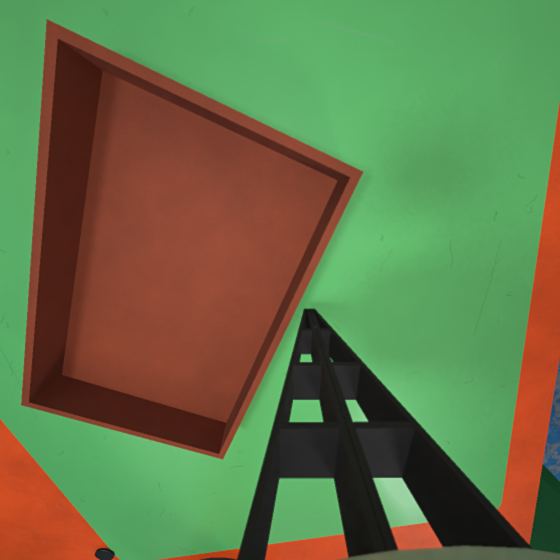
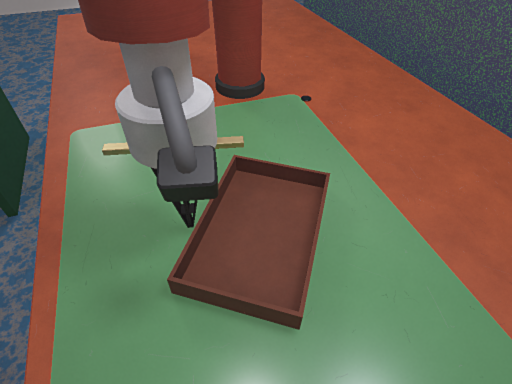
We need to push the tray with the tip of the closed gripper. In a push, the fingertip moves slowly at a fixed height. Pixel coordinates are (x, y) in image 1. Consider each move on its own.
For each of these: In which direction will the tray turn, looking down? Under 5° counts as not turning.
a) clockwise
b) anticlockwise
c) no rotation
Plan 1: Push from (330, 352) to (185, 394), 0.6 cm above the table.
a
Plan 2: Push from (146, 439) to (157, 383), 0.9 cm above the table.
c
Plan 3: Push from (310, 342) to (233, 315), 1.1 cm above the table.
c
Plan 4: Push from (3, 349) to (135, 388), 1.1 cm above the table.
b
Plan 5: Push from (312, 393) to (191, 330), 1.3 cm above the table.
a
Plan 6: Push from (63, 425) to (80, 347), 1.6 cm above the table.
a
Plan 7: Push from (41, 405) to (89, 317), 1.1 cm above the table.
a
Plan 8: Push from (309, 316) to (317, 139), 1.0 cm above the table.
b
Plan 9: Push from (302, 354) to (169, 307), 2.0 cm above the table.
c
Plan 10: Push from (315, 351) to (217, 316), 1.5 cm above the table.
c
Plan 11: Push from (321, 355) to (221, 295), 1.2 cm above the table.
b
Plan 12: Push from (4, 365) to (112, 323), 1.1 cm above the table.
b
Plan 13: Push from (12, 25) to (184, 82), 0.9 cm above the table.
a
